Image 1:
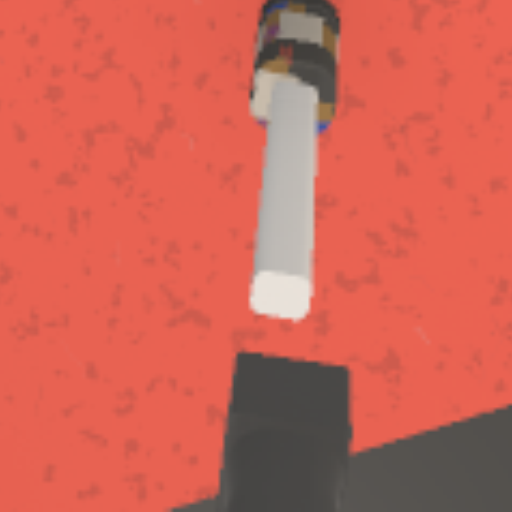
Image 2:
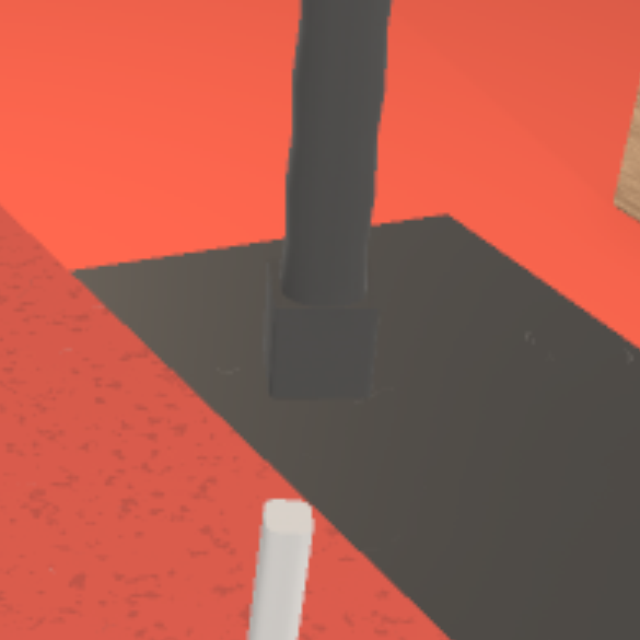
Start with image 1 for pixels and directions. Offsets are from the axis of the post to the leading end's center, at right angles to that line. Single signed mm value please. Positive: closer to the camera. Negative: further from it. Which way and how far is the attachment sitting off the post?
-1.1
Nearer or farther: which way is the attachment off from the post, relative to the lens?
Farther
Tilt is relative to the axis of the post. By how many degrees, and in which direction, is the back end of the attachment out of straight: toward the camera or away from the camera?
3°, toward the camera
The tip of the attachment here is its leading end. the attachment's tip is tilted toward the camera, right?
no
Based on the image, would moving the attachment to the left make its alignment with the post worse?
No
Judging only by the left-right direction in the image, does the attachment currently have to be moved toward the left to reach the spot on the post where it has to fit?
Yes
